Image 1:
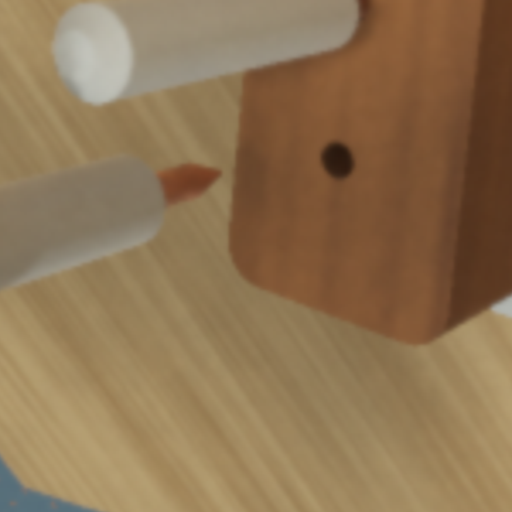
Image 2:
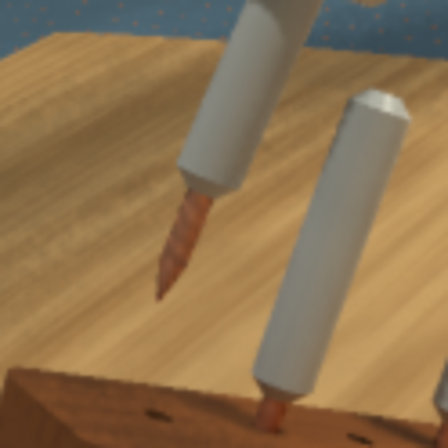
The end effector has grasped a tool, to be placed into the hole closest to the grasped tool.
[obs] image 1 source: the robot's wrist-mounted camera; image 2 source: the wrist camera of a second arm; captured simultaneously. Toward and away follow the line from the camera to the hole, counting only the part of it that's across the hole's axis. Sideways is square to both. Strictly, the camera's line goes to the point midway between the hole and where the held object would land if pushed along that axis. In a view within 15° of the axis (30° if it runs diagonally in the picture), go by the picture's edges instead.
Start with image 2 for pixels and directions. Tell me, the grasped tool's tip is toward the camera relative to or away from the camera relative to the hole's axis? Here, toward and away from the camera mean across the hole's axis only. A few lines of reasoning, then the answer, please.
Image 2: tip at (157, 302), hole at (158, 415)
Image 1: tip at (220, 172), hole at (337, 160)
Let g be the gap along the axis, d the offset away from image 2's camera, and s the offset to the right in image 2
s ≈ -4.1 mm
In image 2 it looks 12.4 mm out along the axis: 0.97 g + 0.26 d = 12.4
In image 1 it looks -2.5 mm across the axis (down is positive): -0.92 d - 0.39 s = -2.5
Solving: g = 11.6 mm, d = 4.5 mm
So: away
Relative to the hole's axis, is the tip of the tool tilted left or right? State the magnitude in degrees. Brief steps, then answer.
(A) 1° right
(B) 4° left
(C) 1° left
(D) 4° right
Tip at (157, 302)
30 mm back along its center line: (258, 59)
If it were straight, that would be at (243, 53)
The difference has a component of 16.6 px right
At about 8.84 px/mm, that's 16.6 / 8.84 = 1.9 mm
Its tail end leans asin(1.9 / 30) = 4° that way, so its tip points left
So: B
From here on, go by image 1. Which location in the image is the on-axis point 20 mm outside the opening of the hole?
(223, 199)
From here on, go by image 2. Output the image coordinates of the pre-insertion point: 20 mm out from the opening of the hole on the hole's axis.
(213, 249)
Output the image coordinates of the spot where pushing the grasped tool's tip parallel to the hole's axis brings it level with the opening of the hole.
(127, 395)
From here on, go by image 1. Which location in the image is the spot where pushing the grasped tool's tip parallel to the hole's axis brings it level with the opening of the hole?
(284, 151)
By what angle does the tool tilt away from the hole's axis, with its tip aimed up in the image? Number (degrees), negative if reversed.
-1
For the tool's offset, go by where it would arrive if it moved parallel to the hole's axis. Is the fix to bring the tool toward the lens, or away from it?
Toward the lens, 5.6 mm.
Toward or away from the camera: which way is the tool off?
Away from the camera
